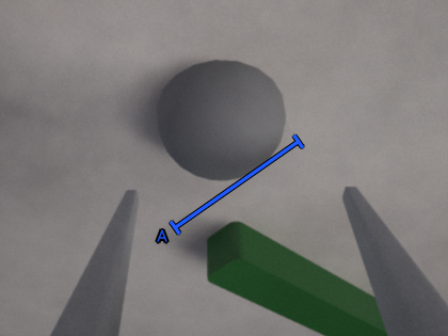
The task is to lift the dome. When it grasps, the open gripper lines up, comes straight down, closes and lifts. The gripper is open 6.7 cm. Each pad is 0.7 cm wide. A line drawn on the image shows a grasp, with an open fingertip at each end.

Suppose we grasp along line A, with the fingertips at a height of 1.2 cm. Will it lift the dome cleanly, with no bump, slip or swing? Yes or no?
No
